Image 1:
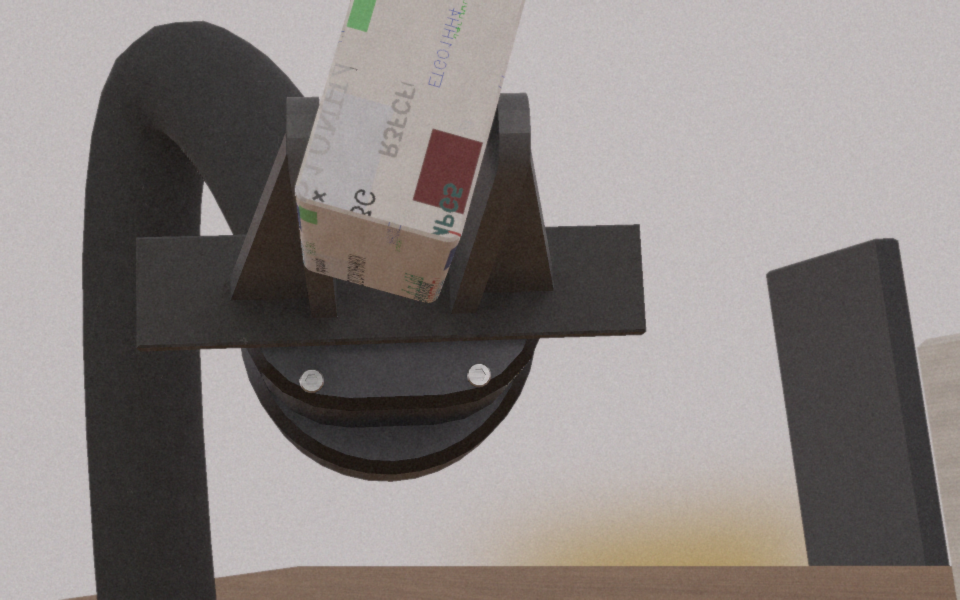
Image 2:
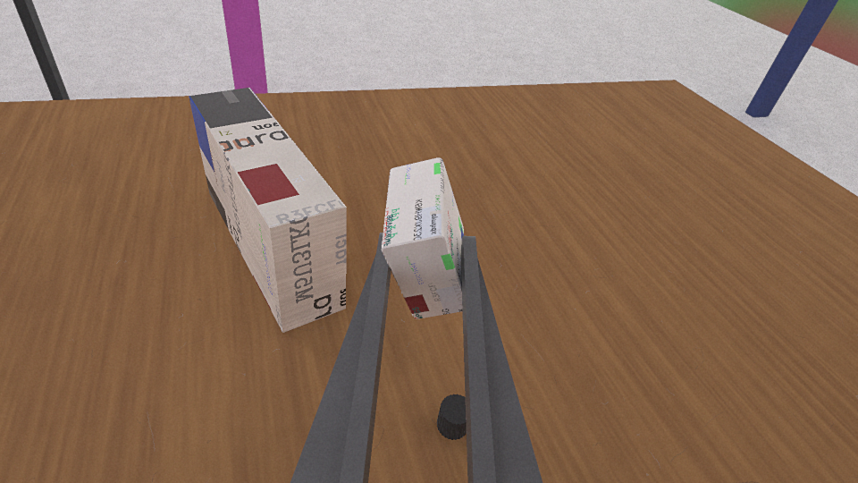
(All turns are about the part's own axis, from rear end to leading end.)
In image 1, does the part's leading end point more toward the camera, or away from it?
Toward
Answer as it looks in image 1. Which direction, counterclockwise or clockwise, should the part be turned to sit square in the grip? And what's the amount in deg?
Counterclockwise, 17 degrees
